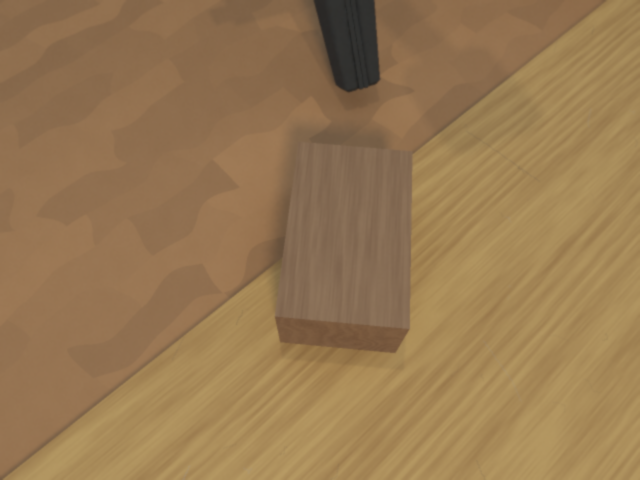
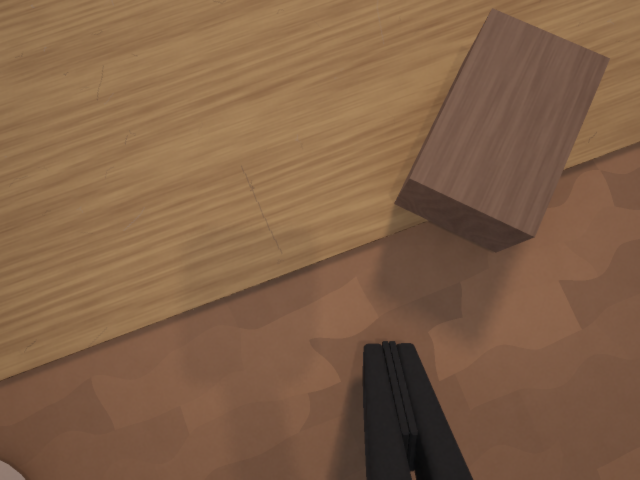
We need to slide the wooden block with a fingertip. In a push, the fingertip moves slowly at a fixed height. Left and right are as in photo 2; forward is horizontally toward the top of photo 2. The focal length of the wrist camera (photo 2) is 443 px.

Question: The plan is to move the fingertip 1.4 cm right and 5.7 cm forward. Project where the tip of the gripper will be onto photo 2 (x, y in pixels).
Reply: [423, 191]

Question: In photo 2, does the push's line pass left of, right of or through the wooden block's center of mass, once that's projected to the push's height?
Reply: Left of it

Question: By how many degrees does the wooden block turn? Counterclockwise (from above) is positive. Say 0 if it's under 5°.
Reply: -8

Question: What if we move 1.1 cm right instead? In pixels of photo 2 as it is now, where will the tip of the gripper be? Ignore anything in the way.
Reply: [419, 357]

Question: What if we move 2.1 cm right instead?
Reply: [452, 357]
